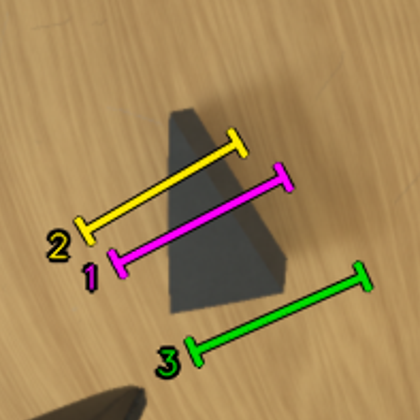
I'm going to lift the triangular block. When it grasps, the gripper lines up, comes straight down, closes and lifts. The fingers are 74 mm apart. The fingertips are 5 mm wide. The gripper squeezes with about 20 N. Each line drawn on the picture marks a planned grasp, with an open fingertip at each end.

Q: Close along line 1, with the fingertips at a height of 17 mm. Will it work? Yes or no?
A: Yes
